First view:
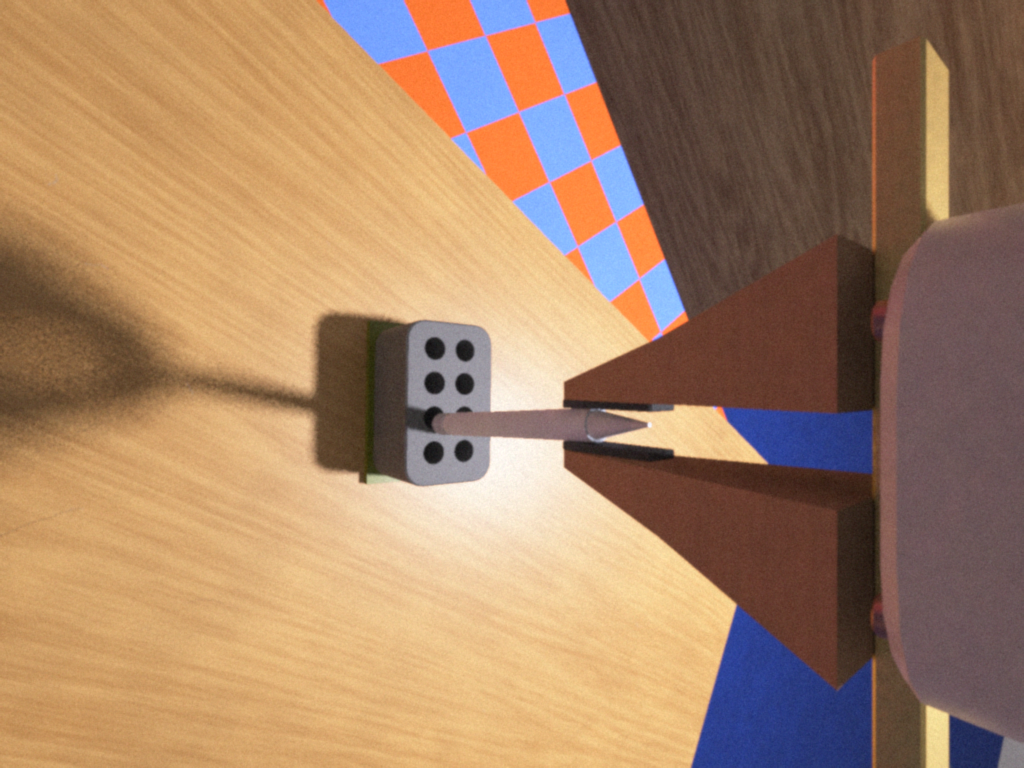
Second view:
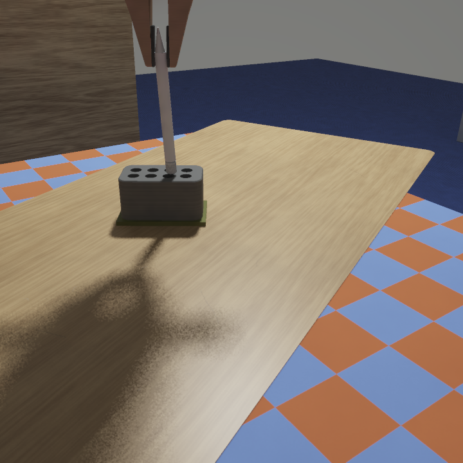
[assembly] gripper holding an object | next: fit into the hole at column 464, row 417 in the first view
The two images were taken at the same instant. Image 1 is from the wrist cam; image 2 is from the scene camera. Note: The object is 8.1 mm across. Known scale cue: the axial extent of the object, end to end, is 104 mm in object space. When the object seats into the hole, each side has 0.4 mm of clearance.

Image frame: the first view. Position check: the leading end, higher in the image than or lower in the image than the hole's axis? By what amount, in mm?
lower, 3.2 mm

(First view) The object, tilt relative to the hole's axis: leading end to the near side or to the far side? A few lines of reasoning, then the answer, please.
If it were straight, the object would be seen about 28° from end-on
It's seen about 24° from end-on
Its back end leans 28 - 24 = 4° to the near side, so its leading end points to the far side
So: far side

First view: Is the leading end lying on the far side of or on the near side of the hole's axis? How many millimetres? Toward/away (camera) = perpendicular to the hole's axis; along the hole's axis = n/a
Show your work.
The first view: leading end at x=441, y=424, hole at x=464, y=417
The second view: leading end at x=171, y=172, hole at x=169, y=170
Let g be the gap along the axis, d the offset away from the first view's camera, and s the offset downward in the first view
s ≈ 3.2 mm
In the first view it looks -8.5 mm out along the axis: 0.51 g + 0.86 d - 0.01 s = -8.5
In the second view it looks -2.0 mm out along the axis: 0.94 g + 0.32 d - 0.06 s = -2.0
Solving: g = 1.8 mm, d = -10.9 mm
So: near side, 10.9 mm

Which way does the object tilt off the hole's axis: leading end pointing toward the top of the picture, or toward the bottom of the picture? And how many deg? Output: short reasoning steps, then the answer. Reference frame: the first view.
Leading end at x=441, y=424
50 mm back along its center line: x=511, y=424
If it were straight, that would be at x=520, y=431
The difference has a component of 6.1 px toward the top of the picture
At about 3.39 px/mm, that's 6.1 / 3.39 = 1.8 mm
Its back end leans asin(1.8 / 50) = 2° that way, so its leading end points toward the bottom of the picture
So: down, 2 degrees
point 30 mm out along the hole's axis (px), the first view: x=508, y=420
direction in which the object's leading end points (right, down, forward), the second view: [0.03, 0.86, 0.50]
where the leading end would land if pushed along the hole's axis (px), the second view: x=171, y=175
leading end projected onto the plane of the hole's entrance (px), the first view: x=439, y=423
